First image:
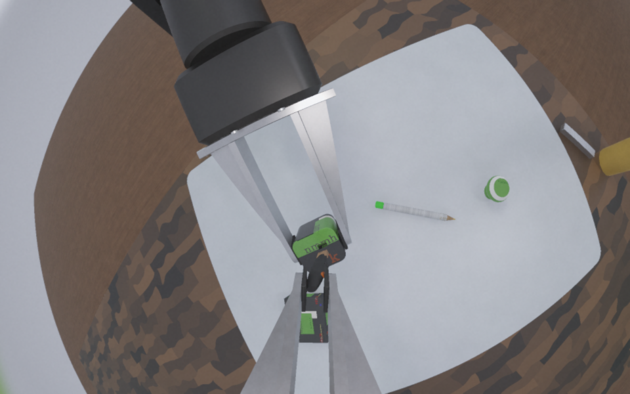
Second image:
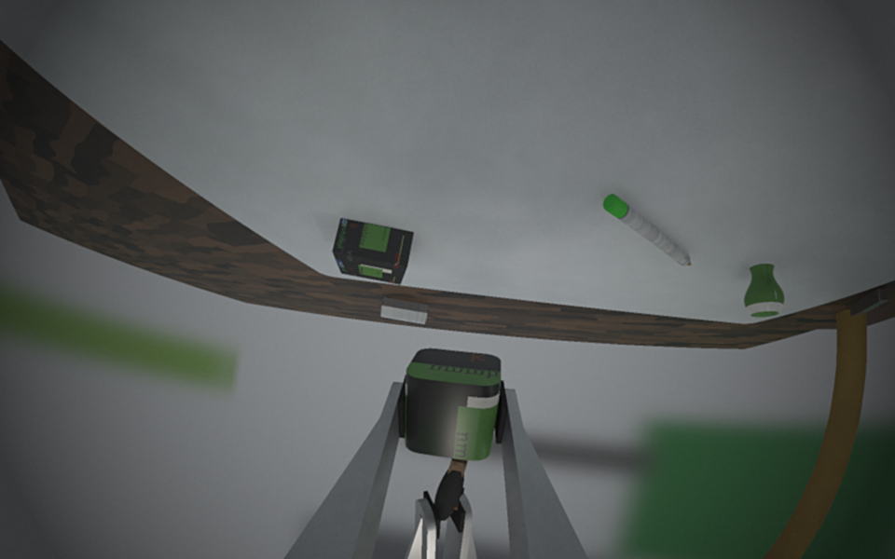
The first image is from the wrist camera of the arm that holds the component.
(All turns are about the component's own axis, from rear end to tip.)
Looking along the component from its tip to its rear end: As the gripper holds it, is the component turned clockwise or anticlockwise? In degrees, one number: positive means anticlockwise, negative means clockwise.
-30
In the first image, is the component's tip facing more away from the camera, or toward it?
away
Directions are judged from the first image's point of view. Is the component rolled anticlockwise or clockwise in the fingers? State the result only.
anticlockwise
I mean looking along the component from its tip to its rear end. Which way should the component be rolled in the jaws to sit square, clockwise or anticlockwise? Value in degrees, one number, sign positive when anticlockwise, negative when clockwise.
30
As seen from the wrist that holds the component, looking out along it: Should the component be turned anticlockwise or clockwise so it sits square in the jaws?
clockwise
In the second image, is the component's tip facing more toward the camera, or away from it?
toward
